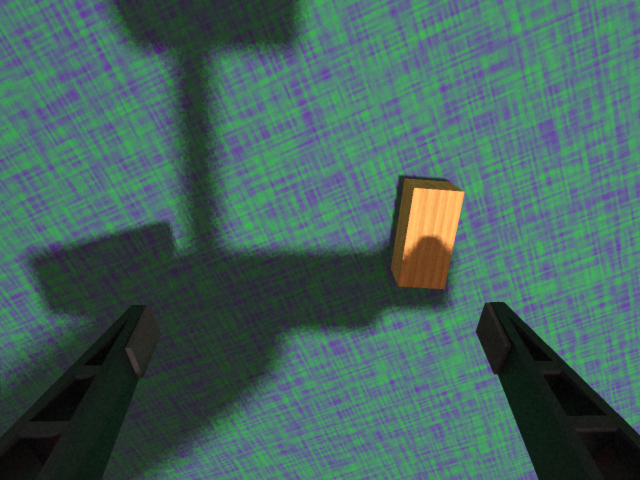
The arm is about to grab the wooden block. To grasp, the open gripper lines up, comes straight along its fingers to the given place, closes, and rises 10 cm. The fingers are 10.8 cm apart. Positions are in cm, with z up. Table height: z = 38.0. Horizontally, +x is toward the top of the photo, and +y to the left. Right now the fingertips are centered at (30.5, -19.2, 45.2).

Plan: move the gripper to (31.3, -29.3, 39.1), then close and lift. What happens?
A finger hits the wooden block on the way in.

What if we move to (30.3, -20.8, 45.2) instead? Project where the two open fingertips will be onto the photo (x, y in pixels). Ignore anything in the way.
(205, 325) and (525, 322)

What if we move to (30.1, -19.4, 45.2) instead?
(166, 329) and (486, 326)

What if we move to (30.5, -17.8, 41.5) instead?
(156, 273) and (413, 271)

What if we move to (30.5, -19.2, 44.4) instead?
(165, 307) and (471, 304)

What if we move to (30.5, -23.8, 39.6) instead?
(301, 255) and (533, 253)

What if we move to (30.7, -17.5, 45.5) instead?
(100, 320) and (431, 317)
